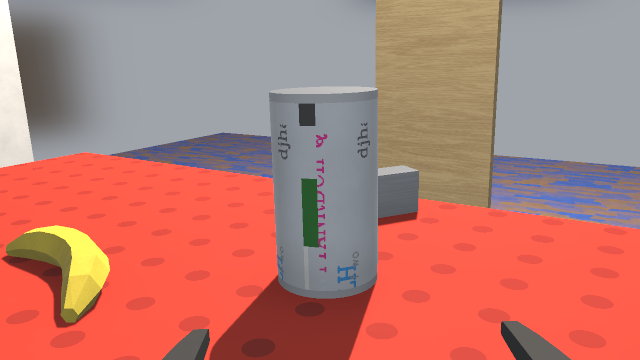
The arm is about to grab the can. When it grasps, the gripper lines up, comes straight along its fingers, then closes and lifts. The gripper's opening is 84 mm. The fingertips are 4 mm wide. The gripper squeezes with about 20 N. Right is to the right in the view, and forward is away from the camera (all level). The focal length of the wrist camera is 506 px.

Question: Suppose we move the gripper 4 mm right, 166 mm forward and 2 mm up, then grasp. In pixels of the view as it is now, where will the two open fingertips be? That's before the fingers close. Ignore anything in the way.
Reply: (273, 184) and (411, 180)

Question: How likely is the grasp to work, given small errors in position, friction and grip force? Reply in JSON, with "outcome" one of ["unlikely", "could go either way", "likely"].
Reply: {"outcome": "could go either way"}
